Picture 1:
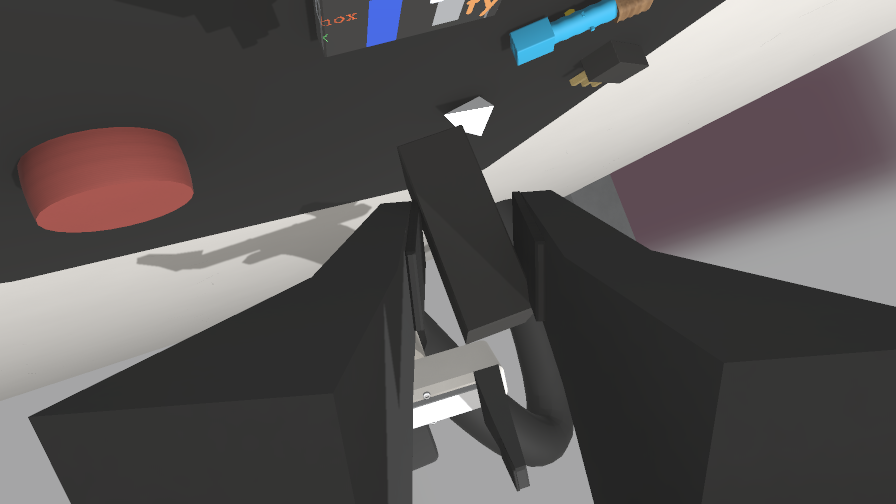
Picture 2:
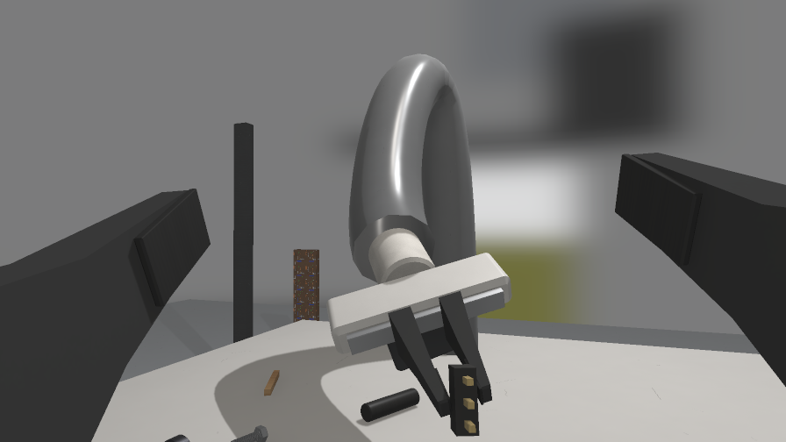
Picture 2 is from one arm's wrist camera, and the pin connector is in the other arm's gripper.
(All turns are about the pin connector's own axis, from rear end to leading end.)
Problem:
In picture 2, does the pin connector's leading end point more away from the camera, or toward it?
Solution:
toward
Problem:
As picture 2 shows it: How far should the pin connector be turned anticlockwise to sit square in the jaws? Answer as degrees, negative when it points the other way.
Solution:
16
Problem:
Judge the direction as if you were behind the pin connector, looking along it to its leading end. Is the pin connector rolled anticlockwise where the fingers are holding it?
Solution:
yes
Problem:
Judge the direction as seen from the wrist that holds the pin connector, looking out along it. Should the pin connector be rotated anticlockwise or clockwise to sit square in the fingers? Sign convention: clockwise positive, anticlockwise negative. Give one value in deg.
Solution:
16
